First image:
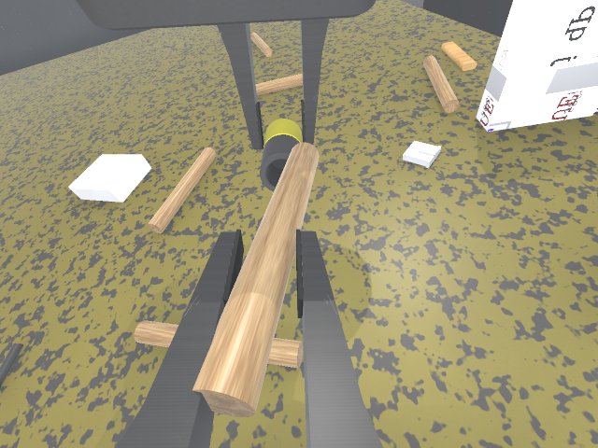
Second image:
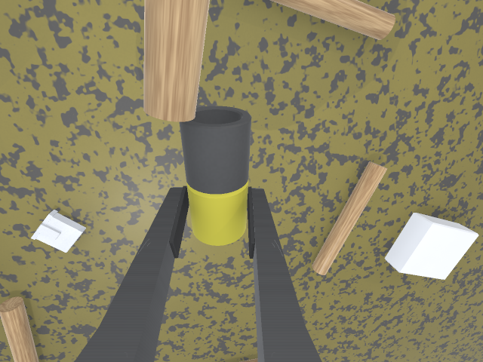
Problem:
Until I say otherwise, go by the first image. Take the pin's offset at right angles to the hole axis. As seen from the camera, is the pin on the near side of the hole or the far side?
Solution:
near
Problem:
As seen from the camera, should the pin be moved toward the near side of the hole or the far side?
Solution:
far
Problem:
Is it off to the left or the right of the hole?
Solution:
right
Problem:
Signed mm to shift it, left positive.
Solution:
8.7 mm
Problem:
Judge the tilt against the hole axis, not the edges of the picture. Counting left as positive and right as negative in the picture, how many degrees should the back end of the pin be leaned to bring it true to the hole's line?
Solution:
-12°
